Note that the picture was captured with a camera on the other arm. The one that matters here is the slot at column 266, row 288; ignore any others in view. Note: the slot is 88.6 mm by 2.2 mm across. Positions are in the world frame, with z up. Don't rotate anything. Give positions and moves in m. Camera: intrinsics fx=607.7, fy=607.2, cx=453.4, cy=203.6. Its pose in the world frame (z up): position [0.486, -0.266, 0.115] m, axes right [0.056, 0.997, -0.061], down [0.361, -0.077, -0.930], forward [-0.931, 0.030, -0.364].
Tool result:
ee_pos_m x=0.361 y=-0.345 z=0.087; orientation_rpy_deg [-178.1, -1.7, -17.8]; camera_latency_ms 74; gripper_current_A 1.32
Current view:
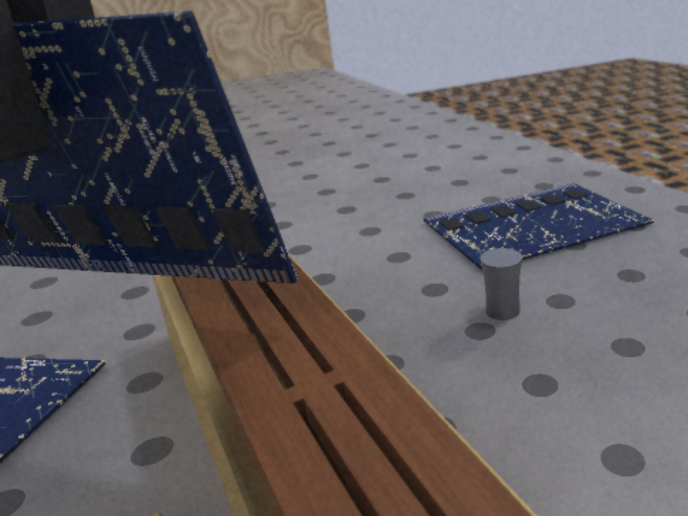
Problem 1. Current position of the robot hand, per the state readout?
x=0.361 y=-0.345 z=0.087
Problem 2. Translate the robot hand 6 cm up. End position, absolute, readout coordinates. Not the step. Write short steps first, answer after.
Now at x=0.361 y=-0.345 z=0.087
Move by x=0.000 y=0.000 z=0.060
x: 0.361 + 0.000 = 0.361
y: -0.345 + 0.000 = -0.345
z: 0.087 + 0.060 = 0.147
Answer: x=0.361 y=-0.345 z=0.147
